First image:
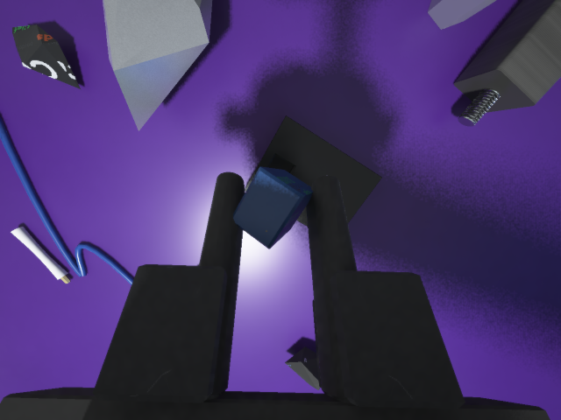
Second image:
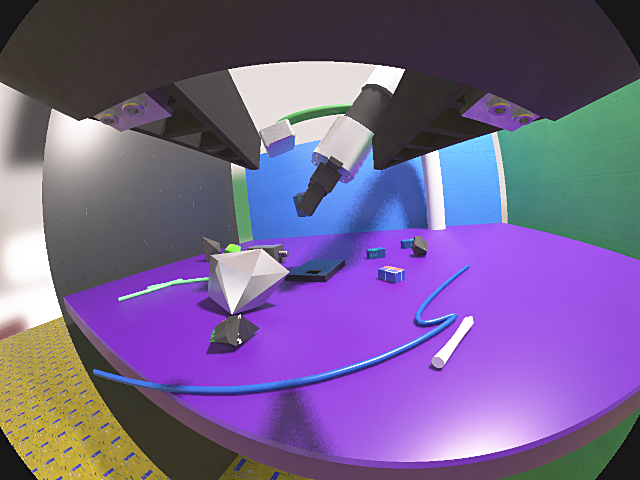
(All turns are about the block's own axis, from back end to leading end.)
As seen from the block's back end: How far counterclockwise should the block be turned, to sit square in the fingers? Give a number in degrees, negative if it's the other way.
30
